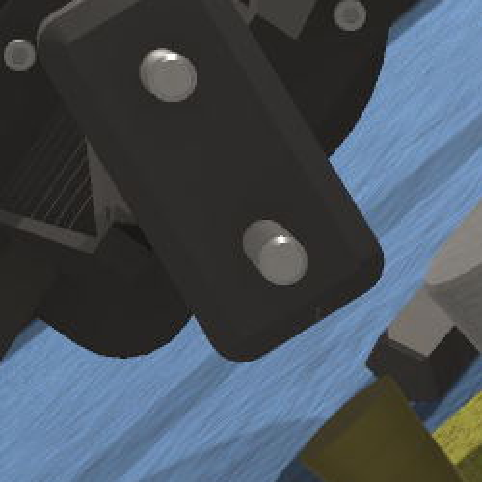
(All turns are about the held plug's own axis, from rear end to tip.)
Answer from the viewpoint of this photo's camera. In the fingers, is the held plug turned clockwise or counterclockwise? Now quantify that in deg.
25° clockwise

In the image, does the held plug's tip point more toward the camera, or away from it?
Toward

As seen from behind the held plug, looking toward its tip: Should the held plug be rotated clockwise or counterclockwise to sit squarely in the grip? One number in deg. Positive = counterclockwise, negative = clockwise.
-25

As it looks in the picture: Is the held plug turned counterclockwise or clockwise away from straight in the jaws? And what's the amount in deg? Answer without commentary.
25° clockwise
